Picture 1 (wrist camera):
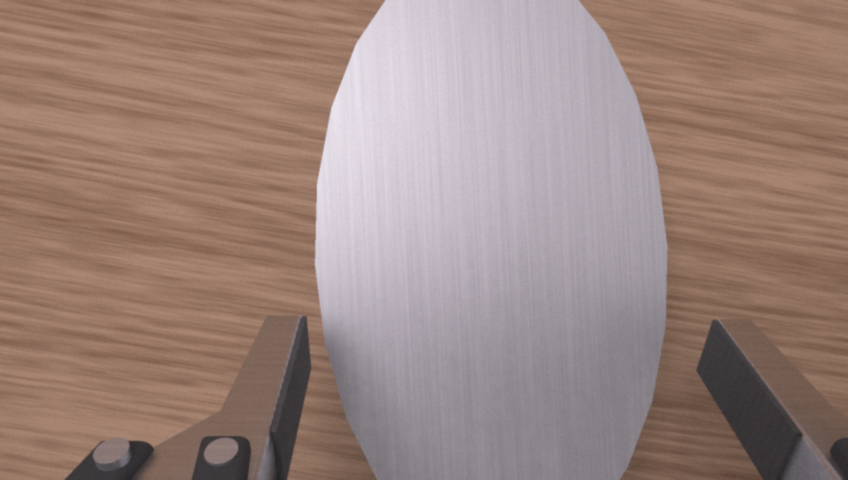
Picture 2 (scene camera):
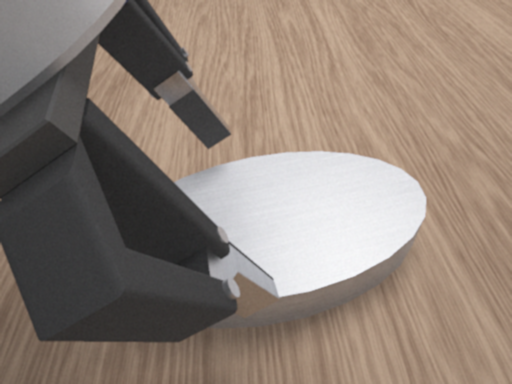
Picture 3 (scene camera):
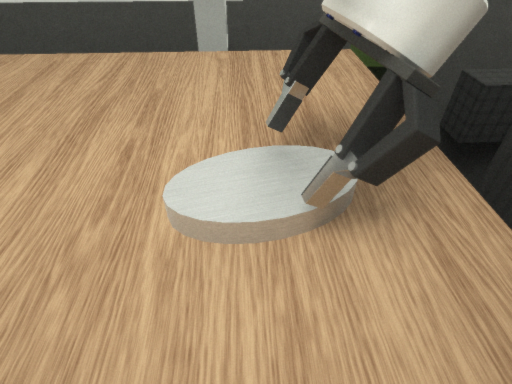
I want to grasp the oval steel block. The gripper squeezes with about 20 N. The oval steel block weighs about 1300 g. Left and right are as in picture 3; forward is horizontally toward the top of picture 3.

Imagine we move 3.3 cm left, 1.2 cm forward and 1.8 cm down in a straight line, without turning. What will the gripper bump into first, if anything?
The oval steel block
